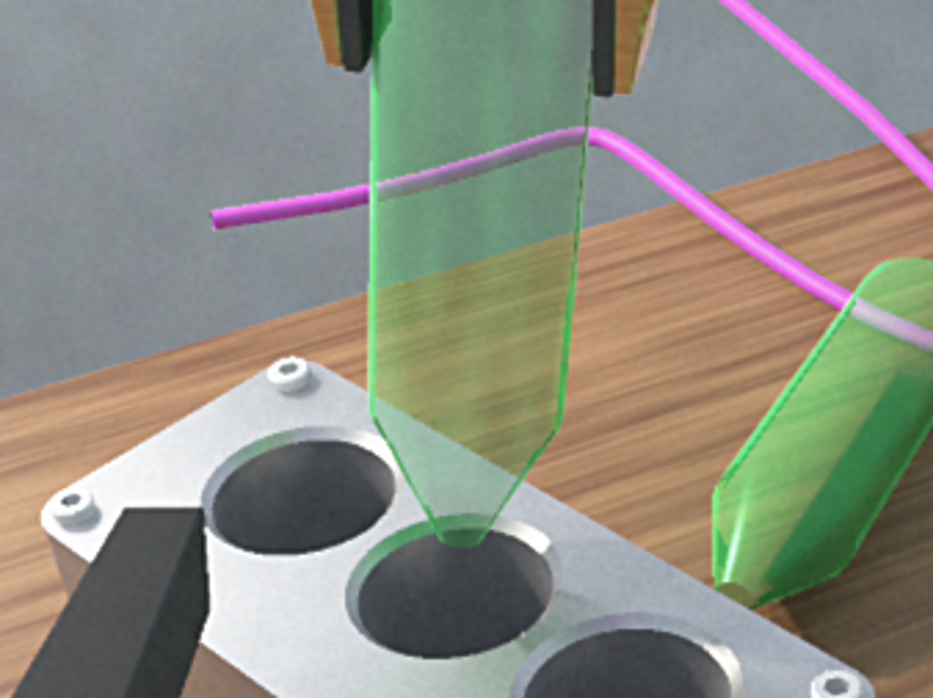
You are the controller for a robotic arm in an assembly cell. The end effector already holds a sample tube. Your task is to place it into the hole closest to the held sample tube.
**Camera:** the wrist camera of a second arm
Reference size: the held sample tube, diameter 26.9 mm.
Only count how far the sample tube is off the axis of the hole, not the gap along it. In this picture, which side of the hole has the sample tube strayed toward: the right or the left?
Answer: It has strayed toward the right.
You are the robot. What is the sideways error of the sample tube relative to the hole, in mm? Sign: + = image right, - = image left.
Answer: +2.2 mm
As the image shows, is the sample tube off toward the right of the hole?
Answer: Yes
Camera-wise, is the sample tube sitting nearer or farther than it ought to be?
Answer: farther
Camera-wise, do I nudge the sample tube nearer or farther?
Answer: nearer
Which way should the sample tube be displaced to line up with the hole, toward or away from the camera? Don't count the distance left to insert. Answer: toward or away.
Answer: toward
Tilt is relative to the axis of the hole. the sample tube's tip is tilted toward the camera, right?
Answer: no
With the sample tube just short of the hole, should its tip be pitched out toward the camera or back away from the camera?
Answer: Out toward the camera
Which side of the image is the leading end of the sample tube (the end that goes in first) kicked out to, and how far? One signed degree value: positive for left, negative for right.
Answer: 9°
